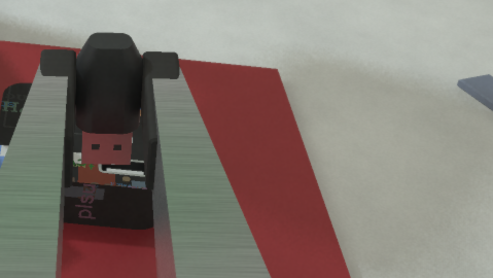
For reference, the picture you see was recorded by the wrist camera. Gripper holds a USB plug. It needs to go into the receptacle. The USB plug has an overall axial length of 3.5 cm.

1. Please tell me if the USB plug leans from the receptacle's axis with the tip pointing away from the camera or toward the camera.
away

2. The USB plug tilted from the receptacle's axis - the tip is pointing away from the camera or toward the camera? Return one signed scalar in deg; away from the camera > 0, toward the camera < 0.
+4
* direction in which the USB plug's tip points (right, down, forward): [-0.01, 0.83, 0.55]

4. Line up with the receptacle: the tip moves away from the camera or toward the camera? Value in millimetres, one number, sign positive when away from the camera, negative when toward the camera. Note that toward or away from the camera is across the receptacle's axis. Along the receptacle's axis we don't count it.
+8.6

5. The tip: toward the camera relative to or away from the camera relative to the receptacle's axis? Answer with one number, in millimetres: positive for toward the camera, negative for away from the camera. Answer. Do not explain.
+8.6
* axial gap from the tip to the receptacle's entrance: 8.0 mm

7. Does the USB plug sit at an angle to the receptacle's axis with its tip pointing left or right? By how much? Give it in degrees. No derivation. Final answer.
right, 5°
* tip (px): [105, 158]
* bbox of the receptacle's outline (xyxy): [101, 158, 150, 175]
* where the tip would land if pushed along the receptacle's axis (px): [101, 184]
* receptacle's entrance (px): [125, 167]
